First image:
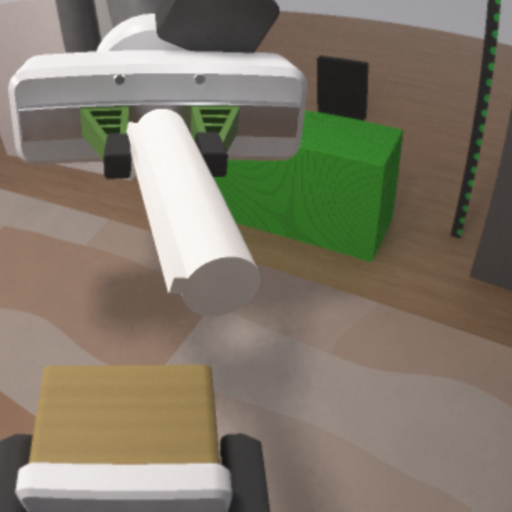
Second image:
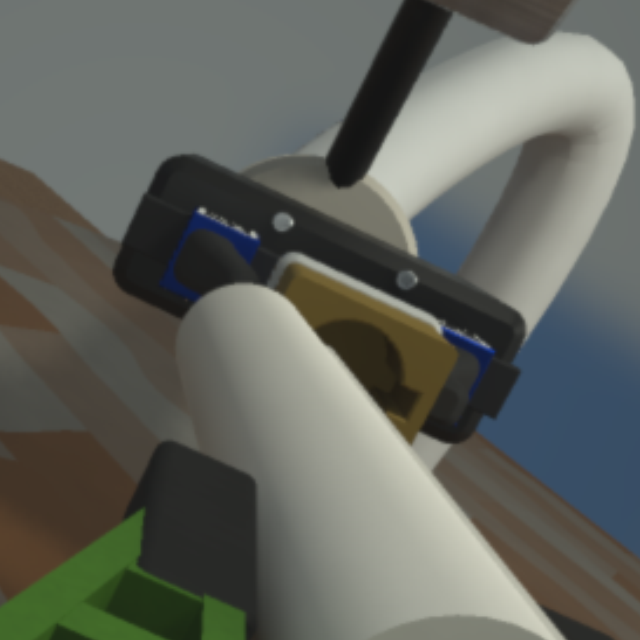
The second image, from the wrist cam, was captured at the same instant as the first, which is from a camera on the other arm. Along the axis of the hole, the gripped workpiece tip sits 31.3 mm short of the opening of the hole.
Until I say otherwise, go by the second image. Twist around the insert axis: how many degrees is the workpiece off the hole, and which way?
14°, counterclockwise
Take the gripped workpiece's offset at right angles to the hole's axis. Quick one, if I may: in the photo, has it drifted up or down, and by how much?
Up, 11.1 mm
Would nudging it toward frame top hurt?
Yes
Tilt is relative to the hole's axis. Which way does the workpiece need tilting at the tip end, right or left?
Right
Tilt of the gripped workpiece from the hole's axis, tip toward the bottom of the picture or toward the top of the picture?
Up
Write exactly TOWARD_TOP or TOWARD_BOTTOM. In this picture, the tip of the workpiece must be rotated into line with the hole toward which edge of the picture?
TOWARD_BOTTOM
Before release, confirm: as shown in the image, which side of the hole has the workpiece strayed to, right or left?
Left
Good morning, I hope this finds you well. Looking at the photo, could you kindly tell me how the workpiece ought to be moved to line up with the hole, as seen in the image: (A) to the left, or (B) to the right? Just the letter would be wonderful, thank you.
B
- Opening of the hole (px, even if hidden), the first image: [130, 402]
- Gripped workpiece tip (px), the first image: [221, 288]
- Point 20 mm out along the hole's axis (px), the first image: [132, 330]
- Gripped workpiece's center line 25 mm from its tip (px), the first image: [198, 228]
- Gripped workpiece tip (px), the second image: [241, 348]
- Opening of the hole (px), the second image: [345, 375]
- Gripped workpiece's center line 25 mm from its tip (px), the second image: [270, 406]
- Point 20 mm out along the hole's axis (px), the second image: [358, 404]
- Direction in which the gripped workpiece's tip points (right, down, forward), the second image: [-0.04, -0.21, 0.98]
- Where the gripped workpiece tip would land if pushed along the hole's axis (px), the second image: [241, 313]
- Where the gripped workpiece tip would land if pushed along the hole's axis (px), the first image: [235, 394]
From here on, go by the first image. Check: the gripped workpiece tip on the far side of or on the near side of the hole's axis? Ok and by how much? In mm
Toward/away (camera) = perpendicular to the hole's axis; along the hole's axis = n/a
1.3 mm to the near side
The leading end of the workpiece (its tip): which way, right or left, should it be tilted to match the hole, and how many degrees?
Left, 9°
